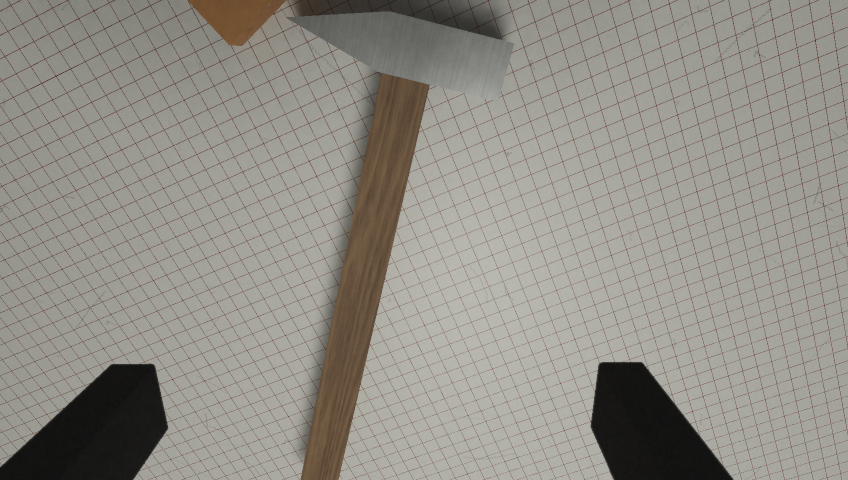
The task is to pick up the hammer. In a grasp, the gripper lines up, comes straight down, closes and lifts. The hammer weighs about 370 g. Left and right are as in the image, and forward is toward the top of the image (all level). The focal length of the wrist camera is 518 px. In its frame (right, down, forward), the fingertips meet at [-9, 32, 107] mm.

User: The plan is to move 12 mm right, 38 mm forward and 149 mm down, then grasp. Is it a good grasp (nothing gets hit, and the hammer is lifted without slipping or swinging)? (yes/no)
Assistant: yes

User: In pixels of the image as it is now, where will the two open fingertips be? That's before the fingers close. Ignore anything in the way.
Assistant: [332, 120] and [529, 119]

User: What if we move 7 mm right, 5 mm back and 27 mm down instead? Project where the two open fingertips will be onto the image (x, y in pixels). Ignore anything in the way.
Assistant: [241, 347] and [586, 346]

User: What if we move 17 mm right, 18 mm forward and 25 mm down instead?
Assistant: [268, 269] and [641, 267]

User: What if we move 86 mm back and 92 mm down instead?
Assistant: [299, 430] and [505, 430]

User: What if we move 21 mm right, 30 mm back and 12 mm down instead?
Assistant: [288, 469] and [649, 468]

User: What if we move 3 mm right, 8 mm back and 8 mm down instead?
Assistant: [200, 406] and [594, 405]

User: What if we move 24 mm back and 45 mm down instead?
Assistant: [245, 370] and [540, 369]

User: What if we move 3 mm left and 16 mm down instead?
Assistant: [180, 356] and [560, 354]
